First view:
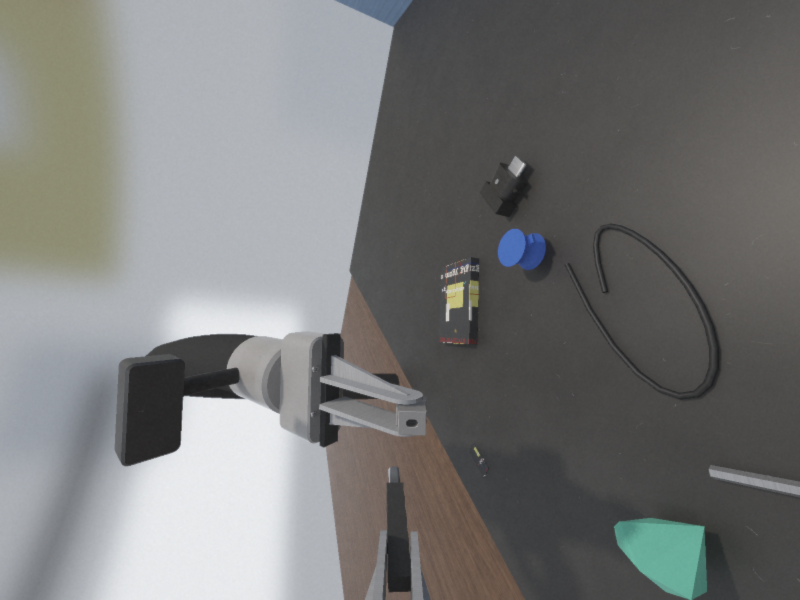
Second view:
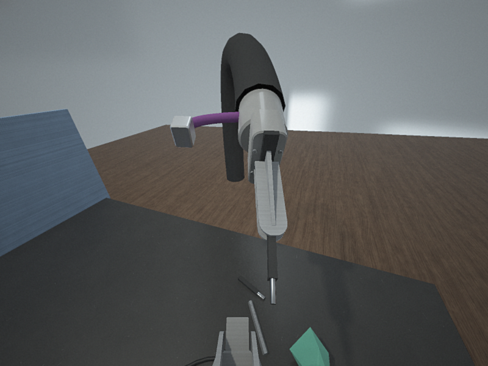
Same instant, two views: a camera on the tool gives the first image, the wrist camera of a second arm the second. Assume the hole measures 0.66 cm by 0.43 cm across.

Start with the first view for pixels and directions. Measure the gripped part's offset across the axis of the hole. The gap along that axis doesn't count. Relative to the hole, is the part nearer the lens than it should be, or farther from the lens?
Farther

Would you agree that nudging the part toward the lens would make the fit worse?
No

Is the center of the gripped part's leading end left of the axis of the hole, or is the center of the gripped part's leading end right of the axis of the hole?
Left

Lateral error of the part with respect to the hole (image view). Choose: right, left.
Left

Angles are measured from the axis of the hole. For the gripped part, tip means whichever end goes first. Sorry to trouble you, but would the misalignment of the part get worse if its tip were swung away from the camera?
No

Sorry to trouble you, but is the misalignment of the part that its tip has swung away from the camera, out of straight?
No
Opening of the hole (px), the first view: [412, 423]
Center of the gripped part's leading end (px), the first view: [394, 469]
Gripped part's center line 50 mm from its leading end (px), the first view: [398, 553]
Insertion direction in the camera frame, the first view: [0.02, 0.01, 1.00]
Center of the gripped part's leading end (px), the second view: [273, 304]
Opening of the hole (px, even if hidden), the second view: [237, 317]
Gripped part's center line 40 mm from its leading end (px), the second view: [271, 244]
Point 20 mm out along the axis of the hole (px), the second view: [238, 283]
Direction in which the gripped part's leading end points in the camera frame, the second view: [-0.08, 0.74, -0.67]
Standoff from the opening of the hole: 6.7 mm
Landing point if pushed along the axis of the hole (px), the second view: [274, 317]
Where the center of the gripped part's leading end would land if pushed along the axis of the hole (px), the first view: [394, 463]
